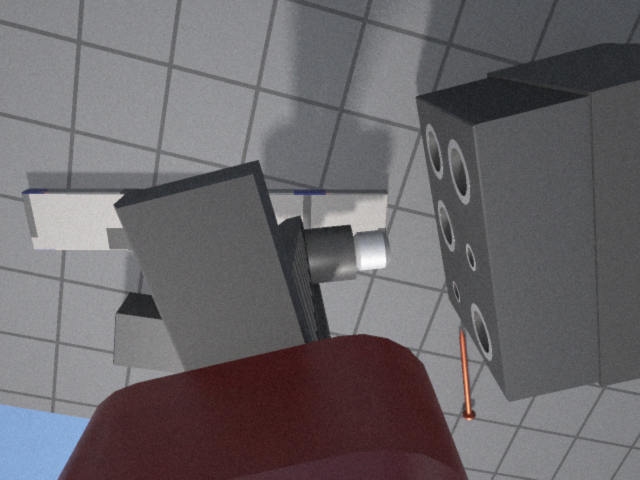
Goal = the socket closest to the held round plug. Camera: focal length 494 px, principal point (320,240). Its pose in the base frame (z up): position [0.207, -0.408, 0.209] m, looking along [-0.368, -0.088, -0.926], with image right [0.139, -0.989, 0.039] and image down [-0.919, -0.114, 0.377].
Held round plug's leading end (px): (388,248)
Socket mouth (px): (446,225)
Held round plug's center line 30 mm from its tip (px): (312,256)
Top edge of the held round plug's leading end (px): (386,234)
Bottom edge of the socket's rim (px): (450,244)
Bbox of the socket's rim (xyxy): [440, 206, 452, 244]
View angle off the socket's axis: 79°

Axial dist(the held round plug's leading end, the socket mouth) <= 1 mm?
No
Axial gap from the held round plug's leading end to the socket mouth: 25.0 mm
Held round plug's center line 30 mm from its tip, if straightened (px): (314,265)
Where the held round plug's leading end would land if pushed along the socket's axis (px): (450,233)

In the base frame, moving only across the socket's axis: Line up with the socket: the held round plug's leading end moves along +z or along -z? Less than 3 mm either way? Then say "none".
-z

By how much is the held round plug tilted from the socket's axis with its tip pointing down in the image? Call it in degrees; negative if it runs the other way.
8

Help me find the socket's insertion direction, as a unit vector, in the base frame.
[0.37, -0.93, 0.00]

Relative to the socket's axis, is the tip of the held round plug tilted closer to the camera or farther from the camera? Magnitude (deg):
Farther, 4°

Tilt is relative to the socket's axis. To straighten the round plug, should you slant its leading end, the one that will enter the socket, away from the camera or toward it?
toward

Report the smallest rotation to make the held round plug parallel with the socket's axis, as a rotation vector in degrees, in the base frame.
[-1, 0, 9]

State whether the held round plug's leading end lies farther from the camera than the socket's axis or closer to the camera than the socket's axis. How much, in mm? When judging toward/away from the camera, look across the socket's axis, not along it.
Closer, 4.4 mm

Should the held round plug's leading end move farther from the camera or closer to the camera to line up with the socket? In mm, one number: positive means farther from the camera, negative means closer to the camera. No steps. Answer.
4.4

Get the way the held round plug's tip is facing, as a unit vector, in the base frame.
[0.23, -0.97, -0.02]
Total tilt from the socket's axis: 9°
